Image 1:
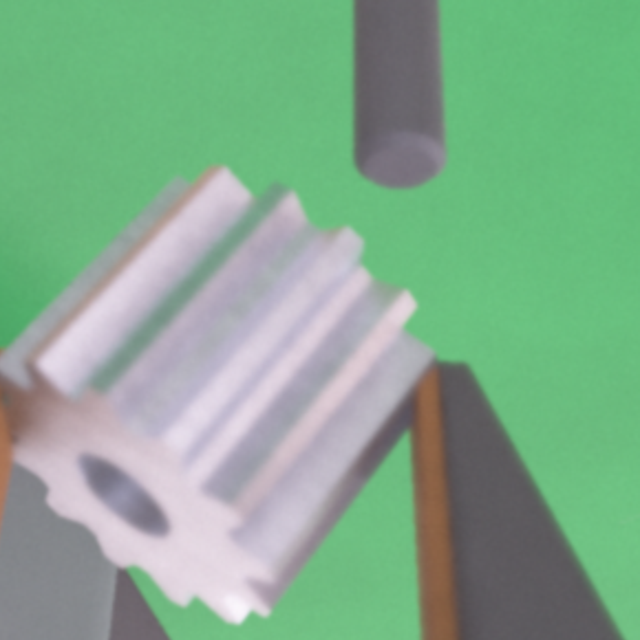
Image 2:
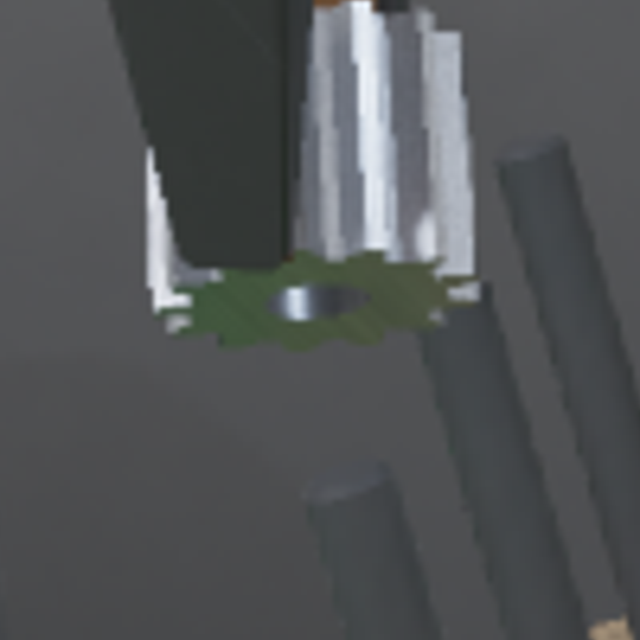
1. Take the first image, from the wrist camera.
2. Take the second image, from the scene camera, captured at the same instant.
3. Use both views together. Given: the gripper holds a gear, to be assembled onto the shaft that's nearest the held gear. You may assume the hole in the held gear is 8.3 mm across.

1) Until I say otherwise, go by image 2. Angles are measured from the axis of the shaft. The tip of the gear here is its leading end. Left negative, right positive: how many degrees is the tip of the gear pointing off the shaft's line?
-13°
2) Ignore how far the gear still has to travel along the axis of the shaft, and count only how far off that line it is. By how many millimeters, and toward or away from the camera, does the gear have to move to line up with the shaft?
8.1 mm toward the camera.
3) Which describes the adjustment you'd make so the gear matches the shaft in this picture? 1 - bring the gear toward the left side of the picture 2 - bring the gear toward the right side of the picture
1
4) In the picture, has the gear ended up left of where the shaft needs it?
No
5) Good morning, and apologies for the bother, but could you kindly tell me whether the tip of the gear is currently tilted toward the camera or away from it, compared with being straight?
Toward
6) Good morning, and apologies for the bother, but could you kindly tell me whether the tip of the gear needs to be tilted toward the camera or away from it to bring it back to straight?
Away
